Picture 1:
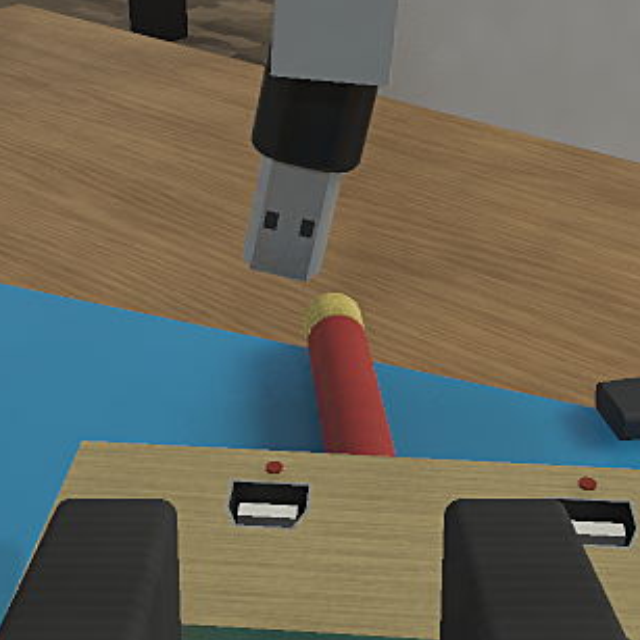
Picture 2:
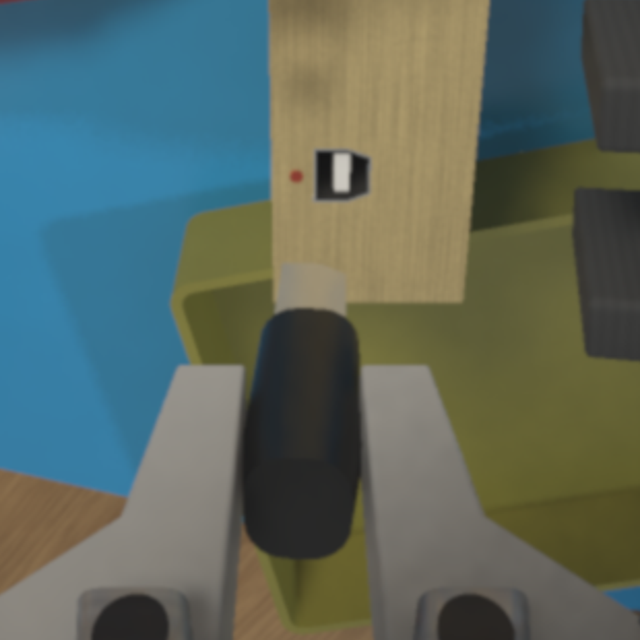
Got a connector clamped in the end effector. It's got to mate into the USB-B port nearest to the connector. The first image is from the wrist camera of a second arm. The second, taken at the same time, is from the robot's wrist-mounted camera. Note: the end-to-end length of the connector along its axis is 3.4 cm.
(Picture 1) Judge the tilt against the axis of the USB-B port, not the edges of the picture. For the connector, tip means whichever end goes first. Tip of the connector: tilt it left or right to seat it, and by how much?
Right by 12°

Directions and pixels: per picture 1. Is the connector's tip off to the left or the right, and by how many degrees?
The left, 12°

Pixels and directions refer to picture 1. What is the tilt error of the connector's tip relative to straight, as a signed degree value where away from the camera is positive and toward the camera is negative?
-2°

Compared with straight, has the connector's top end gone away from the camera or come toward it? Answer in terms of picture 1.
Away

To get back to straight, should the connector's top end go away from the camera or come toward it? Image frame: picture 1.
Toward

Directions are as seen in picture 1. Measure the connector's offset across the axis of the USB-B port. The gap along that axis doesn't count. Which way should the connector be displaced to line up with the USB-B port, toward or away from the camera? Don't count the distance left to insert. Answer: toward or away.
toward

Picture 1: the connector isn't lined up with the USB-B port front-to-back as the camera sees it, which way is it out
back, away from the camera

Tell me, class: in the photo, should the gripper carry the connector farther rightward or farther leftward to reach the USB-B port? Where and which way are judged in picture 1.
It should carry it farther leftward.

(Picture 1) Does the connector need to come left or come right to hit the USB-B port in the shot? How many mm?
Left, 1.6 mm

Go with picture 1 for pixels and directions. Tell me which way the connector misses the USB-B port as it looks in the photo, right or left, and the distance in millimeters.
Right, 1.6 millimeters
